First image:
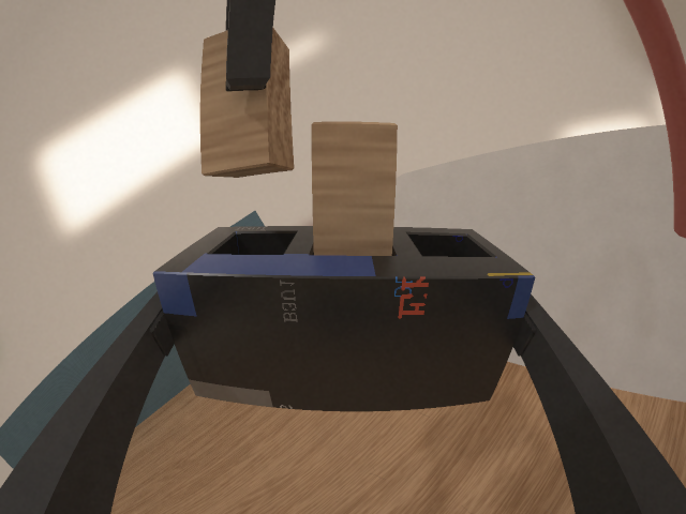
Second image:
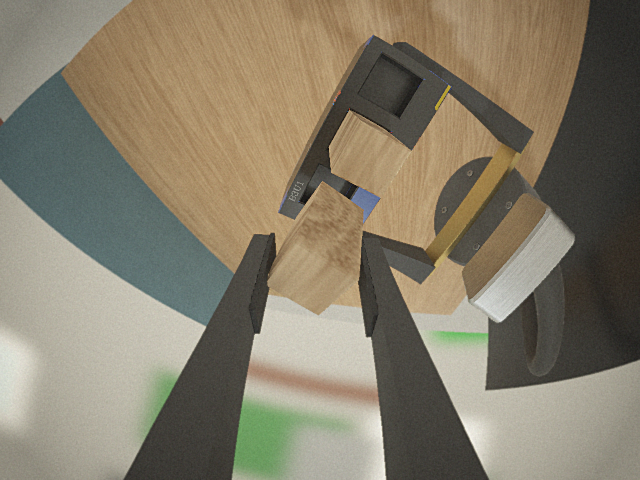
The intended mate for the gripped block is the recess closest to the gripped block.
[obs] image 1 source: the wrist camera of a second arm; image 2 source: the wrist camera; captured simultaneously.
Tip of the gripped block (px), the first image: [250, 172]
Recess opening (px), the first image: [255, 241]
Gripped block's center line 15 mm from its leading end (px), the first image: [248, 120]
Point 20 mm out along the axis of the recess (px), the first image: [250, 171]
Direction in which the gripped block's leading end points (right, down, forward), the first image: [0.06, 0.97, 0.22]
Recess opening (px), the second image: [329, 193]
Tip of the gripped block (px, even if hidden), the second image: [329, 212]
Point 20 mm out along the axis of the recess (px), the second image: [330, 213]
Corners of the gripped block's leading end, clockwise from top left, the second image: [323, 182], [361, 209], [335, 239], [298, 215]
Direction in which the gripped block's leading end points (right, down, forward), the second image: [0.17, -0.54, 0.82]
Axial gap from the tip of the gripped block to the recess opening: 19.7 mm
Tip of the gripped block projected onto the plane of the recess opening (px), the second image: [328, 192]
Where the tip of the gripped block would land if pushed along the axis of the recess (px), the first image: [255, 240]
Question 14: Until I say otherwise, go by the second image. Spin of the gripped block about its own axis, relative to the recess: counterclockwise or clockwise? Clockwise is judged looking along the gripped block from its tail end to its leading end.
Clockwise
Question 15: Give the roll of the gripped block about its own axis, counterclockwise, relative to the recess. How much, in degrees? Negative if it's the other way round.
-6
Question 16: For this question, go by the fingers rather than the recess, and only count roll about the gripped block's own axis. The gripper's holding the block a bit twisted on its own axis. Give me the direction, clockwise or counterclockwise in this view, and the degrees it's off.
Clockwise, 31°
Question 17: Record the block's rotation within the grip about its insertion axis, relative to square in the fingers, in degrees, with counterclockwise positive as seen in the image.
-31°
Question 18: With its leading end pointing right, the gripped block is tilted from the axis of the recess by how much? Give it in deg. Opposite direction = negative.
9
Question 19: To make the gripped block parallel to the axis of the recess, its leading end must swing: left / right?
Left
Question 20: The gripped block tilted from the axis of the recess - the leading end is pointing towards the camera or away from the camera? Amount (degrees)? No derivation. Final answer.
1° away
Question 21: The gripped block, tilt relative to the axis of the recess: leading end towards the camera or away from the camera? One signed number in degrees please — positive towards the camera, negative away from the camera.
-1
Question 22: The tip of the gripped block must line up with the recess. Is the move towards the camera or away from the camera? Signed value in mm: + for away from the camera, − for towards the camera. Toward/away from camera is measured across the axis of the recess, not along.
0.2
